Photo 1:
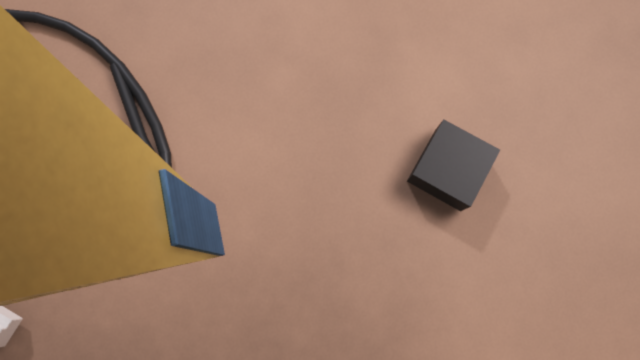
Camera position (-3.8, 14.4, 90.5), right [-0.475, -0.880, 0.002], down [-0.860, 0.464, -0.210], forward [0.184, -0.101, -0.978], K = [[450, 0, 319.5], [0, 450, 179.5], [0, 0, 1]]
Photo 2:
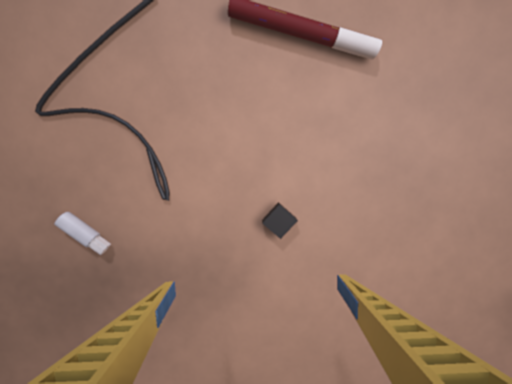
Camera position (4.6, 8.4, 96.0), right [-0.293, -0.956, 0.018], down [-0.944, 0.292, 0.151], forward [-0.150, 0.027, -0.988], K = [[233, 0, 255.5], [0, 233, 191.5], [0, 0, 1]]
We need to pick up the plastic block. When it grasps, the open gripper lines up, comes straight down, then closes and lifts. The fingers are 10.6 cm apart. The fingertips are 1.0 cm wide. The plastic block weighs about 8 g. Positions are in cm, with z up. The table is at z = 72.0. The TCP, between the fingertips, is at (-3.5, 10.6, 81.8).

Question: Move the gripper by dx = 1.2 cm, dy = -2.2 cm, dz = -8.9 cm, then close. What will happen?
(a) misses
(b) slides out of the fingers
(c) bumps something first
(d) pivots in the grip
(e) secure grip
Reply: e

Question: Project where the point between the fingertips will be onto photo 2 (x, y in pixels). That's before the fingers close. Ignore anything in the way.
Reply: (272, 220)
